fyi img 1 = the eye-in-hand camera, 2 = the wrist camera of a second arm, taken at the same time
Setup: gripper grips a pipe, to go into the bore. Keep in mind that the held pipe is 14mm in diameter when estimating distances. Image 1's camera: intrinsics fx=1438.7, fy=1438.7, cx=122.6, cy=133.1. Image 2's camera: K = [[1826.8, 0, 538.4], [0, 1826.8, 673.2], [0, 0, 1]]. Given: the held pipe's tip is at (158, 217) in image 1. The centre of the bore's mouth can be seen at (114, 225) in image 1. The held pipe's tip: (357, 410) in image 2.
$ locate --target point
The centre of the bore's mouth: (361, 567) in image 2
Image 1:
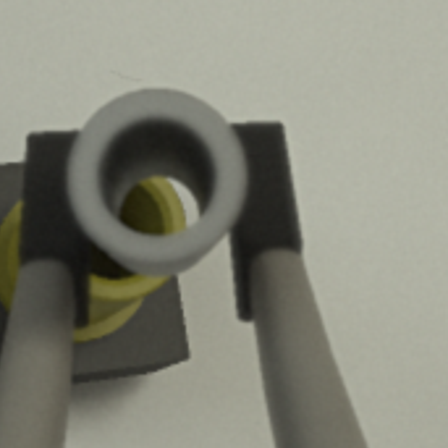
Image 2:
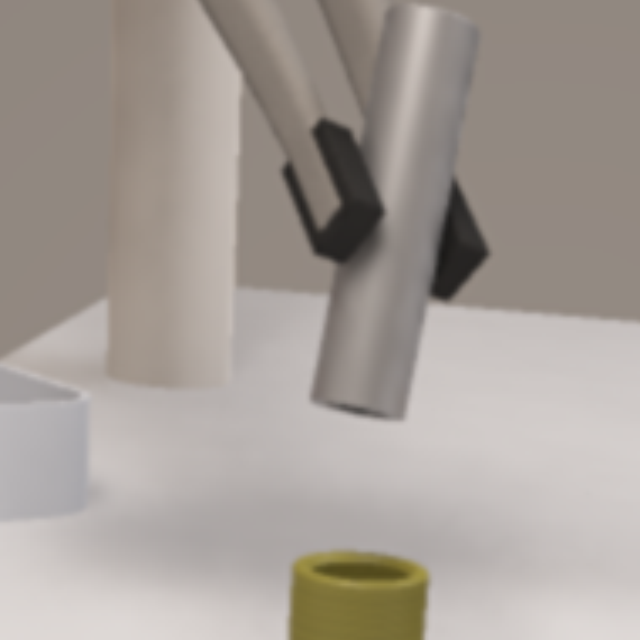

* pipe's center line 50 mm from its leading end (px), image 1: (157, 183)
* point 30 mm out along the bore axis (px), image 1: (173, 175)
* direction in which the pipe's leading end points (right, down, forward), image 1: [0.03, 0.11, 0.99]
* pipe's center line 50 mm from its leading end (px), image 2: (424, 68)
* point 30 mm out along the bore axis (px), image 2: (374, 361)
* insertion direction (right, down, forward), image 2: [-0.09, 0.95, 0.29]
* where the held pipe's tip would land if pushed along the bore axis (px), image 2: (347, 561)
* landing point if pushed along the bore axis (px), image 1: (115, 250)
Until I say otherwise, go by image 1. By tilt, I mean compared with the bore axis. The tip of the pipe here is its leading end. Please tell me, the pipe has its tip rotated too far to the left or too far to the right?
Too far to the right.
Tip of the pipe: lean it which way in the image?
Left
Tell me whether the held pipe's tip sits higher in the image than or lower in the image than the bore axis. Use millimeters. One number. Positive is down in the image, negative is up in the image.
3
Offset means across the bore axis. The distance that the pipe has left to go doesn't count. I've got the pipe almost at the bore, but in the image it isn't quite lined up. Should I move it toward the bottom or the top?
top
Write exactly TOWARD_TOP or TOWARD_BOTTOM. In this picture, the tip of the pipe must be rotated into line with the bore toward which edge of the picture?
TOWARD_BOTTOM
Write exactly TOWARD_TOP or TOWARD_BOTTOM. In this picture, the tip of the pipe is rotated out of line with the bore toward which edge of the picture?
TOWARD_TOP
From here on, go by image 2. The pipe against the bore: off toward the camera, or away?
away
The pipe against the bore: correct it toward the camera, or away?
toward the camera
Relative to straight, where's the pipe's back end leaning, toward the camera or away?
It's leaning away from the camera.
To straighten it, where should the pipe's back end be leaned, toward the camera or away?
It should be leaned toward the camera.
